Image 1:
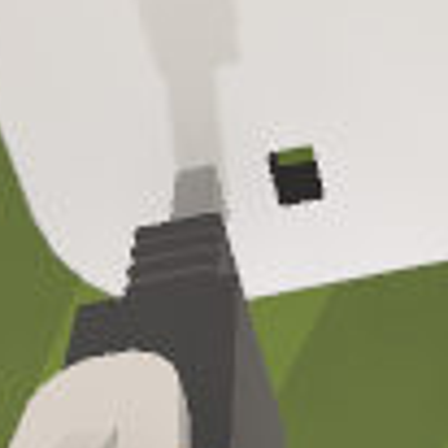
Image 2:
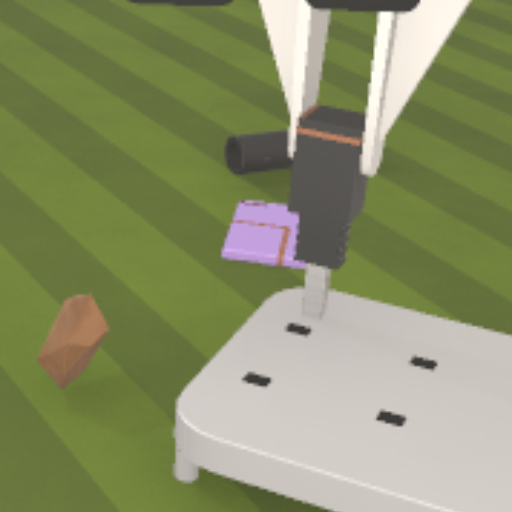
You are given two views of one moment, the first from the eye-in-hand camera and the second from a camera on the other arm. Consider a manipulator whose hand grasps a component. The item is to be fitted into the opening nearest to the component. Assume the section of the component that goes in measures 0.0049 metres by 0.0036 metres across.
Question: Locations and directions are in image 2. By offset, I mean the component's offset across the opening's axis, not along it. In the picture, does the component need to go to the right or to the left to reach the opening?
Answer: It needs to go to the left.
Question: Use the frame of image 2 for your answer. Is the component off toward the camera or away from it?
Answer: away
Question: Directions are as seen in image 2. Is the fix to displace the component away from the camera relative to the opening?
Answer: No
